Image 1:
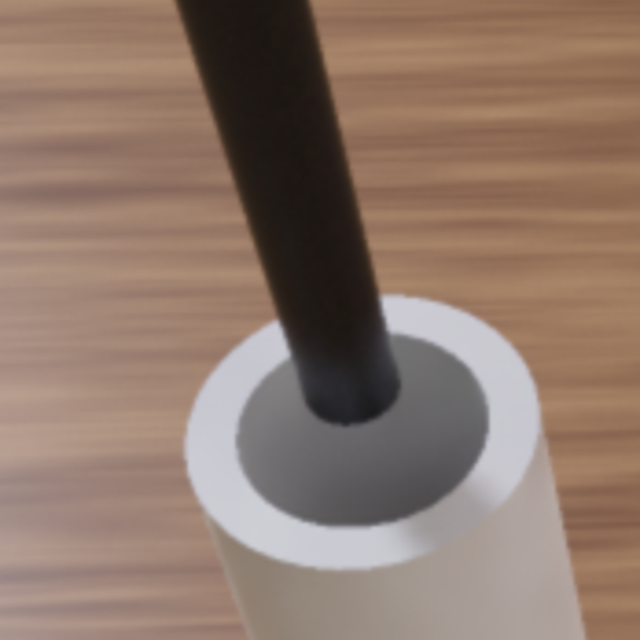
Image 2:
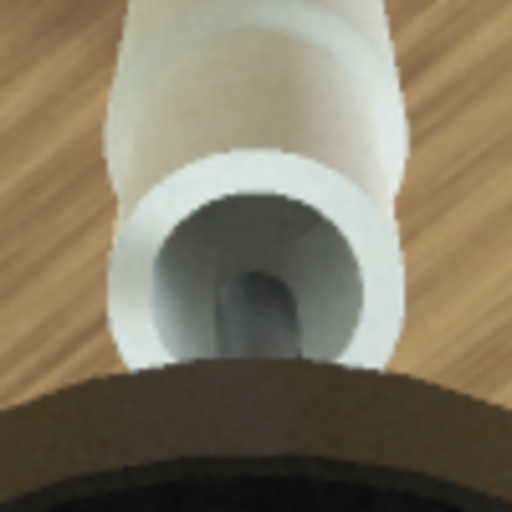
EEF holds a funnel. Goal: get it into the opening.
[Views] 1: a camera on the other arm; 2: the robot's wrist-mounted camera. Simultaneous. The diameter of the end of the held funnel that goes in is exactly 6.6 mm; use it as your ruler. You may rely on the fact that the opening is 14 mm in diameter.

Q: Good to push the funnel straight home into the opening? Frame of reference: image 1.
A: Yes. It's lined up and straight, so slide it straight in.
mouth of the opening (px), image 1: (363, 427)
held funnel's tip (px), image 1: (352, 388)
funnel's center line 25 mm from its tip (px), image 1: (257, 50)
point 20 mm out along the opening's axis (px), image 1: (292, 174)
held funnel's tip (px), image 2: (256, 311)
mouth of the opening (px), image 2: (256, 295)
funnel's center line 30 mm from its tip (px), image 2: (256, 480)
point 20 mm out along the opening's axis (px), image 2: (256, 397)
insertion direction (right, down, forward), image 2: [0.00, -0.34, 0.94]
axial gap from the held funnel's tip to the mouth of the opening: 3.4 mm
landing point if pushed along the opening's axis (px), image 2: (256, 295)
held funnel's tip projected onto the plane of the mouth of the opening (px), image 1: (363, 427)
